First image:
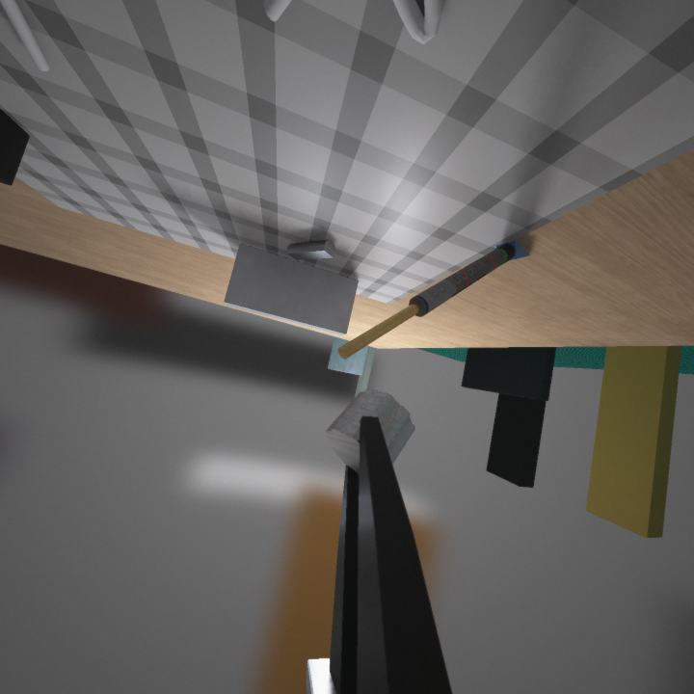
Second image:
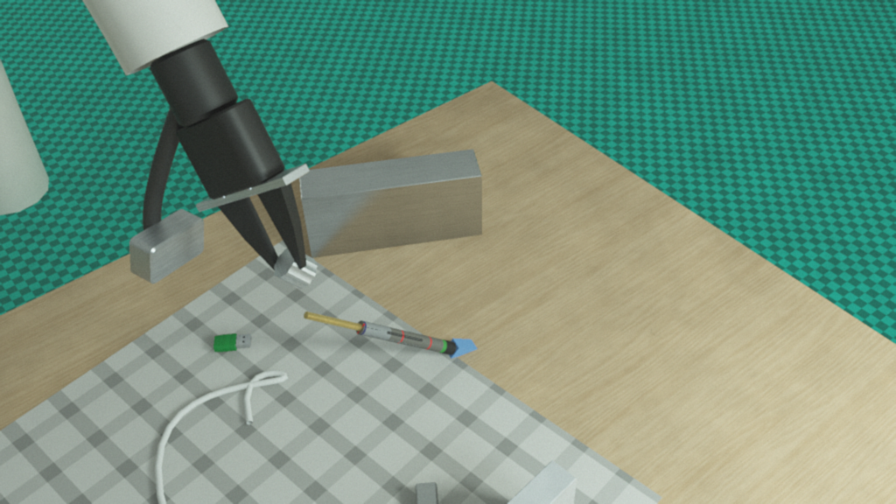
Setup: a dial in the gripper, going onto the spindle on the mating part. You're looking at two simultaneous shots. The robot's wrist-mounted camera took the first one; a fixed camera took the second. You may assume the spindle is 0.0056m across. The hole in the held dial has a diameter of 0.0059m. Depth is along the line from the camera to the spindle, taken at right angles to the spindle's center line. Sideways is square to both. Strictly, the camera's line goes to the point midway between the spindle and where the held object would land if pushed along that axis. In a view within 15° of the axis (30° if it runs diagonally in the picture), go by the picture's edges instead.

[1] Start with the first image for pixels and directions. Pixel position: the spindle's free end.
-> (342, 353)

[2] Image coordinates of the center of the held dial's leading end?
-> (385, 412)

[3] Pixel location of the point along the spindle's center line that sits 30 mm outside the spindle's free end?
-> (281, 391)

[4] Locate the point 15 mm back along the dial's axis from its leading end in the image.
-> (362, 442)

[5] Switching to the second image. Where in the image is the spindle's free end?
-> (305, 315)

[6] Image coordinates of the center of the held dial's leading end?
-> (306, 273)

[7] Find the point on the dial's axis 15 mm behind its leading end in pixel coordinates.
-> (290, 265)

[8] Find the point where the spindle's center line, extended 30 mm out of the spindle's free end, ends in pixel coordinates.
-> (271, 307)

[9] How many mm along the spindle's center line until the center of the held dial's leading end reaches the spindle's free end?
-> 4.2 mm

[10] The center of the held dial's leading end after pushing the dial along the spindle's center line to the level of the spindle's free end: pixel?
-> (311, 275)

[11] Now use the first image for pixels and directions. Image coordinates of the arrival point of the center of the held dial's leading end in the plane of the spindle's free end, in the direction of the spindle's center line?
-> (393, 406)

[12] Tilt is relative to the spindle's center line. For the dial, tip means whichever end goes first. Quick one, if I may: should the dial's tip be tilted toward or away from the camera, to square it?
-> Toward

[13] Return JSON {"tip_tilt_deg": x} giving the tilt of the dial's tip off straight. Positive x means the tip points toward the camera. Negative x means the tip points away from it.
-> {"tip_tilt_deg": -3}

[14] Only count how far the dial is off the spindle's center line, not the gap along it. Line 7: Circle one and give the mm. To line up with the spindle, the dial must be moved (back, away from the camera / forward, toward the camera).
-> Back, away from the camera, 8.6 mm

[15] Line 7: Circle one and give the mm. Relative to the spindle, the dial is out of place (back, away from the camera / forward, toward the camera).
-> Forward, toward the camera, 8.6 mm

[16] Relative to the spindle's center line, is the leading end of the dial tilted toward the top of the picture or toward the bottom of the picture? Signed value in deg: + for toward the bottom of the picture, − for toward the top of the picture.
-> -10

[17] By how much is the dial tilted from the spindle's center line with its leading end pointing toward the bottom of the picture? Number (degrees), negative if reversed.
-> -10

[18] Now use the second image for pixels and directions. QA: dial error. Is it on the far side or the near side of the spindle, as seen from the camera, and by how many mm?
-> Far side, 6.3 mm

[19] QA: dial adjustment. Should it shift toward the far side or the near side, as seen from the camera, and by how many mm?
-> Near side, 6.3 mm

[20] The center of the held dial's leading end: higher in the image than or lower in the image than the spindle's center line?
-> Higher

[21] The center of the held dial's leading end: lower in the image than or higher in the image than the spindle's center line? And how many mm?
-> 29.3 mm higher

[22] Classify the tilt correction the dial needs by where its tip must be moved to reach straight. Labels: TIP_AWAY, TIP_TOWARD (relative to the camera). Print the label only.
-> TIP_AWAY

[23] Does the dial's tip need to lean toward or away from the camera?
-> It needs to lean away from the camera.
